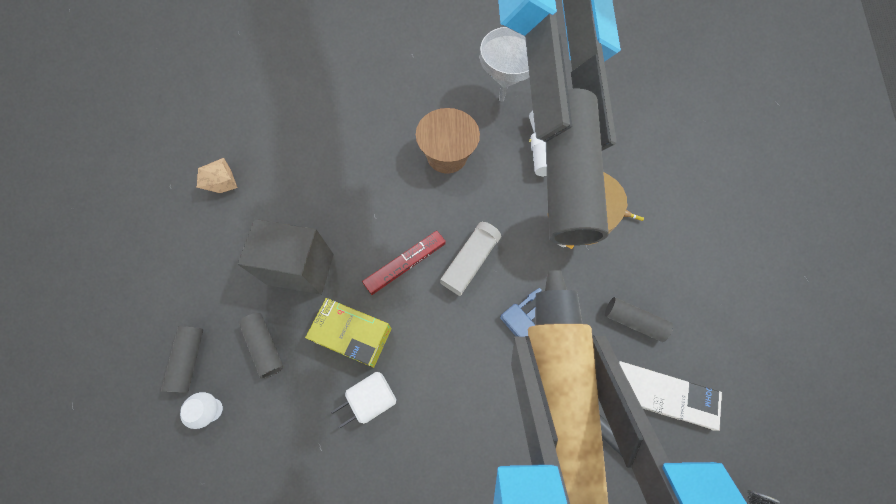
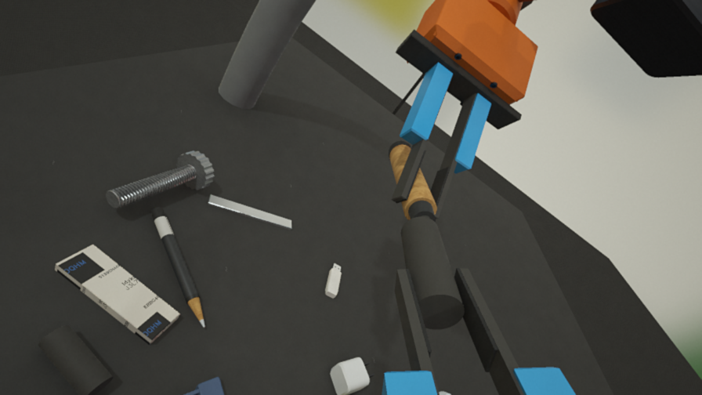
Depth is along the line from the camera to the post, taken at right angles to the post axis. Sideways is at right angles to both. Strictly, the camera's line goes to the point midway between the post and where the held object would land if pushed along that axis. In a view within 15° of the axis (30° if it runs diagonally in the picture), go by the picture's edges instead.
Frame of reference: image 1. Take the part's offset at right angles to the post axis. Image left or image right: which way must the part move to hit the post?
Image left

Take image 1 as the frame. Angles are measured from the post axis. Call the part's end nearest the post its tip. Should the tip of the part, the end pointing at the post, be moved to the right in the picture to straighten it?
Yes

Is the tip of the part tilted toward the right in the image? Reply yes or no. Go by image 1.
no

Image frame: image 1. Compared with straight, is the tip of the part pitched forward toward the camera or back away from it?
The tip is pitched forward toward the camera.

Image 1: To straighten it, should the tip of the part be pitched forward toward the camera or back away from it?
The tip should be pitched back away from the camera.

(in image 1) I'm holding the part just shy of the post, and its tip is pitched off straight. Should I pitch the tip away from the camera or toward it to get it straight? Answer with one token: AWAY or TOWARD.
AWAY
